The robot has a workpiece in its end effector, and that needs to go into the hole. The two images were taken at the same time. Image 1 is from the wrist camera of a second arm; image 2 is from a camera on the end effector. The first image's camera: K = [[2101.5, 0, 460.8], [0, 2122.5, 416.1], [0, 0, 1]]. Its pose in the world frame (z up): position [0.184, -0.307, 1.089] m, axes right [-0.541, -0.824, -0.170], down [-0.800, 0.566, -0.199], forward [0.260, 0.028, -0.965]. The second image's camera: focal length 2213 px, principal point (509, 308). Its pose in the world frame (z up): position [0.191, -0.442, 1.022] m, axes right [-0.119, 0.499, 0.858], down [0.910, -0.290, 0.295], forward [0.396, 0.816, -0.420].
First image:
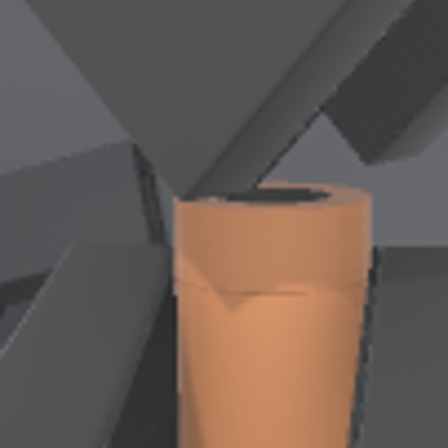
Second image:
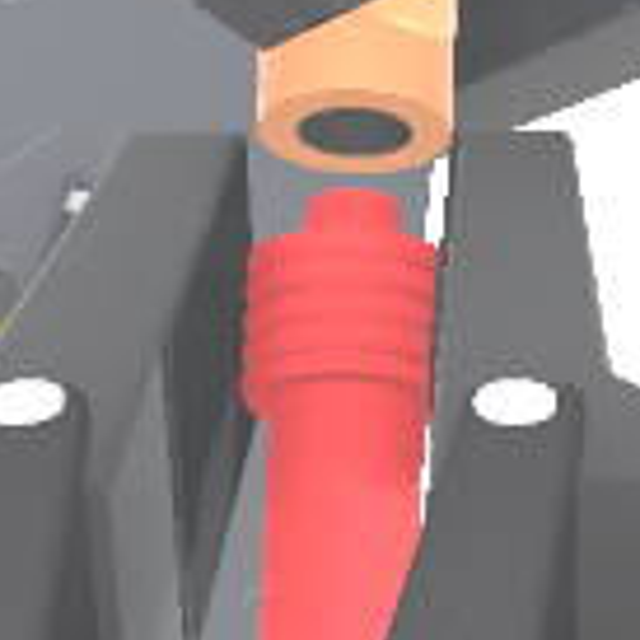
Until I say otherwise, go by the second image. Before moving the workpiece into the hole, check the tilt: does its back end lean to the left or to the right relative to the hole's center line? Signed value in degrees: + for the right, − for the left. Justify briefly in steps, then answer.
Leading end at (353, 206)
30 mm back along its center line: (342, 571)
If it were straight, that would be at (342, 571)
The difference has a component of 0.0 px to the left
At about 13.27 px/mm, that's 0.0 / 13.27 = 0.0 mm
Its back end leans asin(0.0 / 30) = 0° that way
=> 0
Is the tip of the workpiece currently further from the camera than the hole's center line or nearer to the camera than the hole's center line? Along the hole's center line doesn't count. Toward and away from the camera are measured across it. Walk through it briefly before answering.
The second image: leading end at (353, 206), hole at (354, 132)
The first image: leading end at (247, 124), hole at (272, 195)
Let g be the gap along the axis, d the offset away from the second image's camera, and s the offset to the right in the second image
s ≈ 0.1 mm
In the second image it looks 5.9 mm out along the axis: 0.9 g + 0.43 d = 5.9
In the first image it looks -2.0 mm across the axis (right is positive): -0.78 d - 0.63 s = -2.0
Solving: g = 5.4 mm, d = 2.5 mm
=> Further
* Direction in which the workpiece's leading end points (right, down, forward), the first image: [-0.01, 0.97, 0.24]
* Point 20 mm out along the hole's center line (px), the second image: (347, 368)
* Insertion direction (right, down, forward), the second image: [0.00, -0.93, 0.36]
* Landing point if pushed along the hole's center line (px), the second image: (355, 145)
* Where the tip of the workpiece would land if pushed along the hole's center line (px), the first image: (248, 192)
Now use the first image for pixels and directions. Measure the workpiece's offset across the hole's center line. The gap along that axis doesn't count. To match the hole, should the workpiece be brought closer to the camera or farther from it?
Closer
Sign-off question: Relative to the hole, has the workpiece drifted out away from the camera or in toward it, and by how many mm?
Out away from the camera, 1.4 mm
